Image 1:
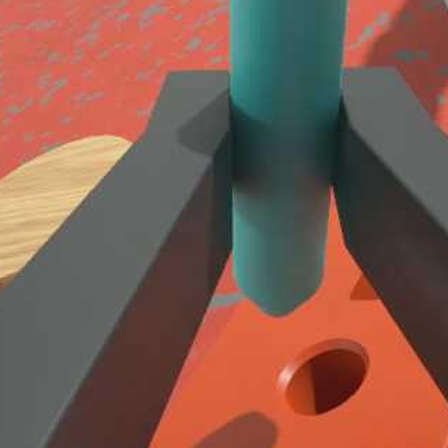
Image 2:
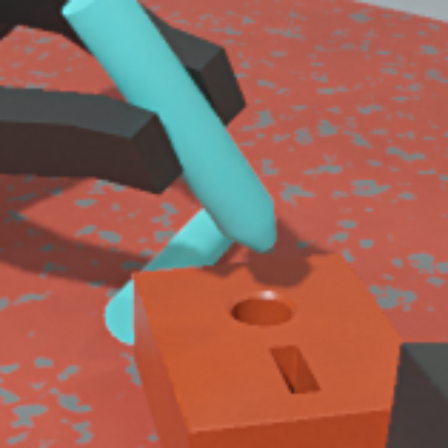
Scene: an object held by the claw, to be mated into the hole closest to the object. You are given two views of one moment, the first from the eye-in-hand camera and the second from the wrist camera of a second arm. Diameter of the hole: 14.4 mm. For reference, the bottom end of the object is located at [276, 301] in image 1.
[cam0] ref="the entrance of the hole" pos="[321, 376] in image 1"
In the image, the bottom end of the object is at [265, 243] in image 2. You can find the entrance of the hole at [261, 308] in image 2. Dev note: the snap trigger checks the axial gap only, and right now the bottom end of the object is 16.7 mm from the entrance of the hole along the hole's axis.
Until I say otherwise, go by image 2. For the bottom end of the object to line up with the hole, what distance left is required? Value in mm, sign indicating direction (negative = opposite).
0
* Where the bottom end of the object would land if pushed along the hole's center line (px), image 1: [321, 375]
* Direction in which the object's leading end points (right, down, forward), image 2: [0.60, 0.68, 0.41]
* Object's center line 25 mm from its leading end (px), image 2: [207, 158]
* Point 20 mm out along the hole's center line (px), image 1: [268, 286]
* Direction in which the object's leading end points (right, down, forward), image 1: [0.01, 0.72, 0.69]

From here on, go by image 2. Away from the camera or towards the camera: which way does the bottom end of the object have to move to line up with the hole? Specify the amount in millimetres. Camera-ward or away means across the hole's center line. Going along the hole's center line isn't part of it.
0 mm
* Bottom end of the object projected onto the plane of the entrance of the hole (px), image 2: [262, 308]

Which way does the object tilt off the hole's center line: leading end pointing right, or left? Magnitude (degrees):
31.2 degrees right
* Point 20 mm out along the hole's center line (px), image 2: [264, 230]
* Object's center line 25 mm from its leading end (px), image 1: [280, 198]
